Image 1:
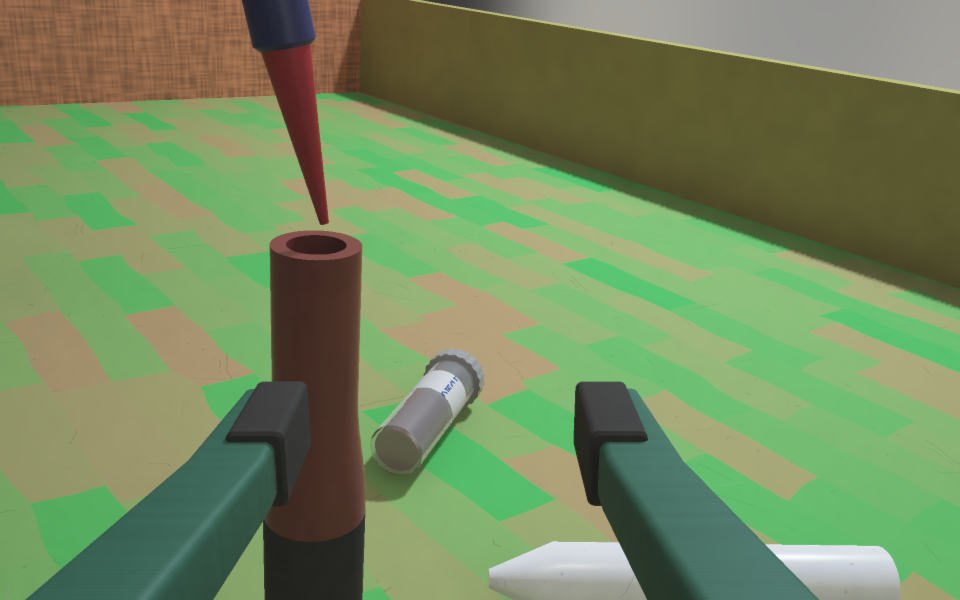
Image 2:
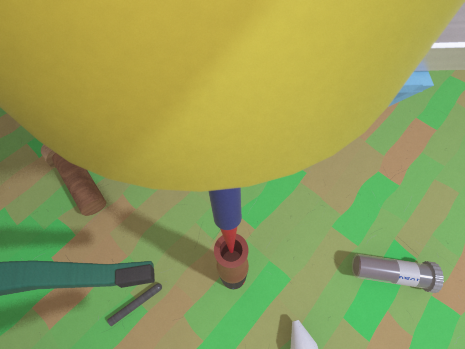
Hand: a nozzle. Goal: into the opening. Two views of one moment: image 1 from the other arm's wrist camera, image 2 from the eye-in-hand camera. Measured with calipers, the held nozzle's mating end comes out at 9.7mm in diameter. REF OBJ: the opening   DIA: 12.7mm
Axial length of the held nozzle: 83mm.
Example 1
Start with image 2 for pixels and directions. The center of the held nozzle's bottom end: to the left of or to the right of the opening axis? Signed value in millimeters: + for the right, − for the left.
+0.2

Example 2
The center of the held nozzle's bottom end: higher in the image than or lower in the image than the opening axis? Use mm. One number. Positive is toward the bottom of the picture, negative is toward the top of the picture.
+1.6

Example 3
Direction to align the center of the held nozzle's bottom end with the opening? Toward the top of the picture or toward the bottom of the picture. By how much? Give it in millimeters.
1.6 mm up

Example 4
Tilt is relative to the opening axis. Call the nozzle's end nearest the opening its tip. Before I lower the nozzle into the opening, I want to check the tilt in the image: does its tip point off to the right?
Yes

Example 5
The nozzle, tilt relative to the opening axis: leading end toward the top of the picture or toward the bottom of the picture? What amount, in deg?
13° down

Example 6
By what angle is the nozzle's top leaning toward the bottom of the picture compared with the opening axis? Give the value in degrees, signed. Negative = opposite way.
-13
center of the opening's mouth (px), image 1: (316, 244)
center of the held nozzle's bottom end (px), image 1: (324, 223)
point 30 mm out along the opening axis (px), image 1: (317, 100)
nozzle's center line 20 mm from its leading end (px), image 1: (303, 128)
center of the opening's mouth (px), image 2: (231, 249)
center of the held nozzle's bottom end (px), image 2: (231, 251)
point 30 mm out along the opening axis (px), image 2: (230, 237)
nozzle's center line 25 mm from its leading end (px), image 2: (229, 229)
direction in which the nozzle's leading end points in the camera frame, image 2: [0.04, 0.61, 0.79]
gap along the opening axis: 4.8 mm
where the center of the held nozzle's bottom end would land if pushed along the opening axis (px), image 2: (231, 252)
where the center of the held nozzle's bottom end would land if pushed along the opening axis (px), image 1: (324, 245)

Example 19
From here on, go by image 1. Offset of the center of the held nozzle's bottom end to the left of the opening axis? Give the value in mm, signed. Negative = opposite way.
-1.6
